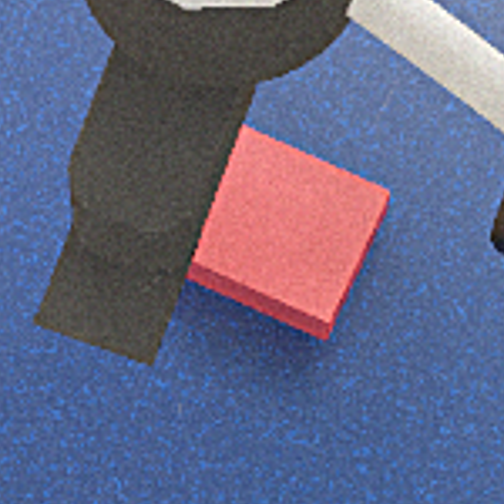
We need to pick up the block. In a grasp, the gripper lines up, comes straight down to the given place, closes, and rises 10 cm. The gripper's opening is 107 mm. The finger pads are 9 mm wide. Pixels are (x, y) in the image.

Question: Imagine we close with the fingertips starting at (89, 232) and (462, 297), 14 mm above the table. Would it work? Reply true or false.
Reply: true
